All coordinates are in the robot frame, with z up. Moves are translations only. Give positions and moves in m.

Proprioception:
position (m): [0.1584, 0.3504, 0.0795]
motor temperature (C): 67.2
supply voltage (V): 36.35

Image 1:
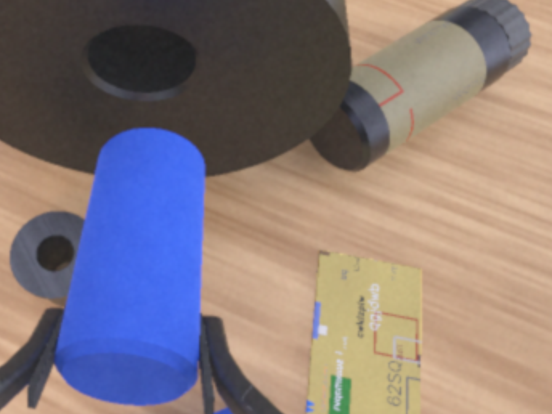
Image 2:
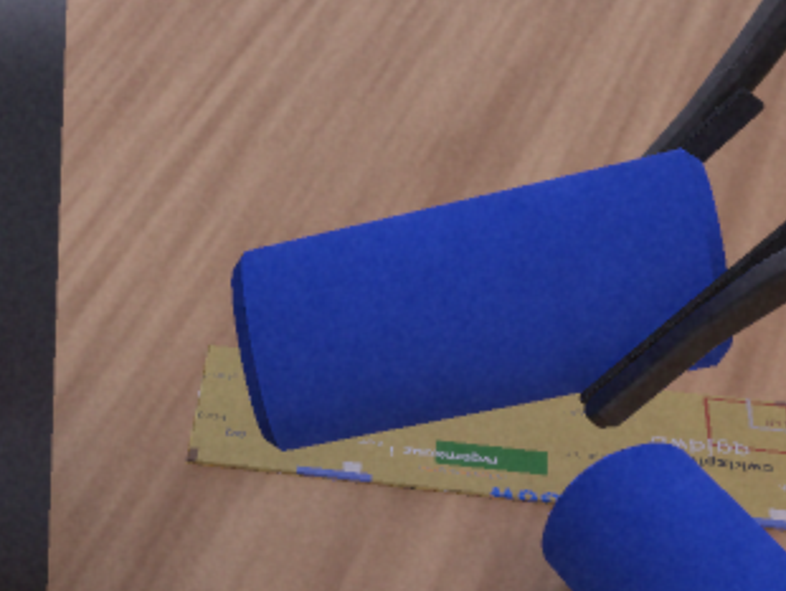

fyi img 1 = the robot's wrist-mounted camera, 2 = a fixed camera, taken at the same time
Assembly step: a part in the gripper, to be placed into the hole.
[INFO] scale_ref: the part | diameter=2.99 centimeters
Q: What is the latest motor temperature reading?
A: 67.2 C

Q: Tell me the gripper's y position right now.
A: 0.3504 m
